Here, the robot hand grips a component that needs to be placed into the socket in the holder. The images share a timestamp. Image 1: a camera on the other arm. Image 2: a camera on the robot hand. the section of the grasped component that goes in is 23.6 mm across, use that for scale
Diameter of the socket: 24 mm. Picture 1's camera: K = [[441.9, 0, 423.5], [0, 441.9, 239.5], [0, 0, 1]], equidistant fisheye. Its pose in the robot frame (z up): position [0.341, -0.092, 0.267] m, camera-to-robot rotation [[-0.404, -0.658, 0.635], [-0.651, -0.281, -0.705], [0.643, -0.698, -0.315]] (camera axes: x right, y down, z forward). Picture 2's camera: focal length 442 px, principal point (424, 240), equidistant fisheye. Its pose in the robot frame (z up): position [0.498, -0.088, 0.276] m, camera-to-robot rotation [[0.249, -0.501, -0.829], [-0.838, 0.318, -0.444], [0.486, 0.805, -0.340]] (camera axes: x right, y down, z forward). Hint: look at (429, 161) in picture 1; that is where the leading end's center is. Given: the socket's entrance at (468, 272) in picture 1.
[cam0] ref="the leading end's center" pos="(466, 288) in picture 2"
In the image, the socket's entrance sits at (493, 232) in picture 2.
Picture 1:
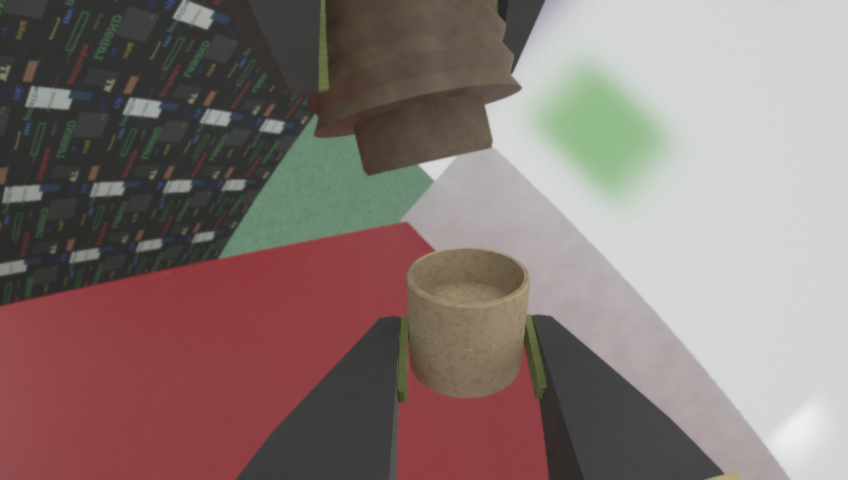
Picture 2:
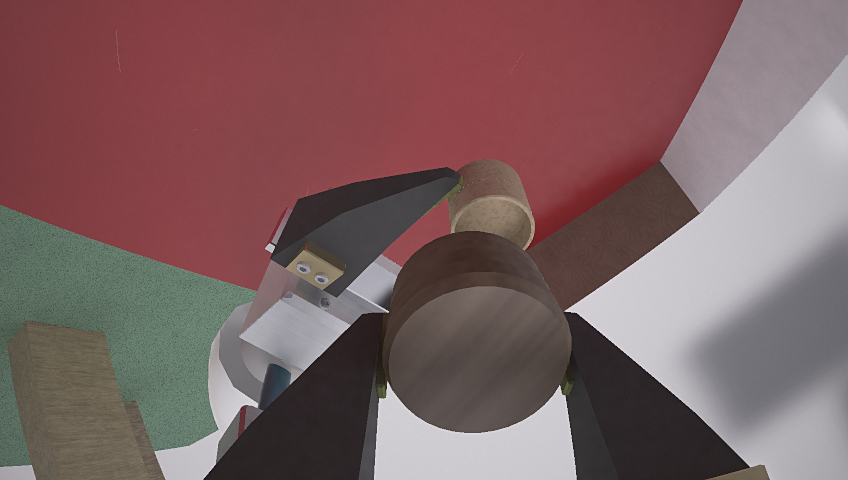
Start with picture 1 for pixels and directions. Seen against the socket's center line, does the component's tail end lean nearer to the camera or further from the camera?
further
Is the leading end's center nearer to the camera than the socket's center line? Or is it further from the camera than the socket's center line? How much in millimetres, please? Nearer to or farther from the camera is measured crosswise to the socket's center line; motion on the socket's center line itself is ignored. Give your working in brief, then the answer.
Picture 1: leading end at (429, 161), socket at (468, 272)
Picture 2: leading end at (466, 288), socket at (493, 232)
Let g be the gap along the axis, d the offset away from picture 1's camera, and s the offset to the right in picture 1
s ≈ -7.5 mm
In picture 1 it looks 19.5 mm out along the axis: 0.88 g + 0.47 d + 0.02 s = 19.5
In picture 2 it looks -9.5 mm across the axis (right is positive): 0.85 d + 0.53 s = -9.5
Solving: g = 25.8 mm, d = -6.5 mm
Answer: nearer, 6.5 mm
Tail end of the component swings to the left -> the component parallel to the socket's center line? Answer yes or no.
no
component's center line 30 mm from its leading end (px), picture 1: (392, 5)
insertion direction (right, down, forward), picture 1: [0.02, 0.92, 0.40]
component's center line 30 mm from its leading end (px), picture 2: (477, 352)
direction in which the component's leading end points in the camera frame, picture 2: [0.01, -0.33, 0.94]
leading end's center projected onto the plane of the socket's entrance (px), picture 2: (461, 230)
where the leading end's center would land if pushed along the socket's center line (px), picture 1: (431, 288)
